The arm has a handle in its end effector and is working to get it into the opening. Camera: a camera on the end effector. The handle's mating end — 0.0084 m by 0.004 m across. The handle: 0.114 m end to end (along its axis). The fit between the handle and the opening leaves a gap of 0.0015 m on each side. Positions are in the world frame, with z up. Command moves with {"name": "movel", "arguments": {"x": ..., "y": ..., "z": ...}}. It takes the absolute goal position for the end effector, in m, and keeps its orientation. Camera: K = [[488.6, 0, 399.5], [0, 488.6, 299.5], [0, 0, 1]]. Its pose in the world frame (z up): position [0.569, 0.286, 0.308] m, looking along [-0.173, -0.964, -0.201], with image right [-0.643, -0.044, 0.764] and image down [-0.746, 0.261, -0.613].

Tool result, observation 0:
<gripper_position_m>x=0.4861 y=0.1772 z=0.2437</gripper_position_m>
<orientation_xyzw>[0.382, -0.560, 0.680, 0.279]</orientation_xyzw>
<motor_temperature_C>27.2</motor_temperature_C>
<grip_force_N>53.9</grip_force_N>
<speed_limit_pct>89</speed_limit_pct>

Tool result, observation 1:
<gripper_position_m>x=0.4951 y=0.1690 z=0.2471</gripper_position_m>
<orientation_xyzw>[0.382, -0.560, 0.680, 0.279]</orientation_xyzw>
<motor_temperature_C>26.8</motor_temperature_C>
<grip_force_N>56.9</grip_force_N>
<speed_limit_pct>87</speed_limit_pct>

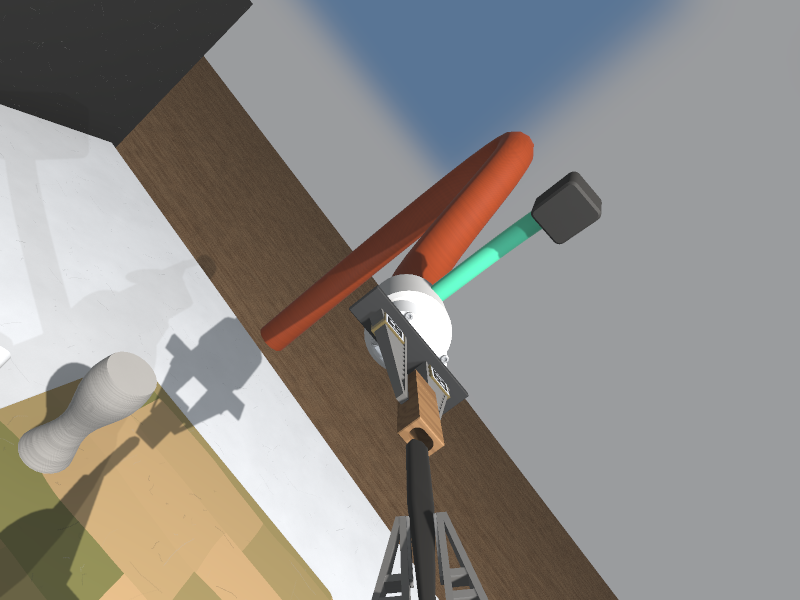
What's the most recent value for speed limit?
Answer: 87%
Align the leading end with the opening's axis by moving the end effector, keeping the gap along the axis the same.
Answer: {"name": "movel", "arguments": {"x": 0.4920, "y": 0.1690, "z": 0.2470}}
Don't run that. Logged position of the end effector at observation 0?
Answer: x=0.4861 y=0.1772 z=0.2437
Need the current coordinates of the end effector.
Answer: x=0.4951 y=0.1690 z=0.2471
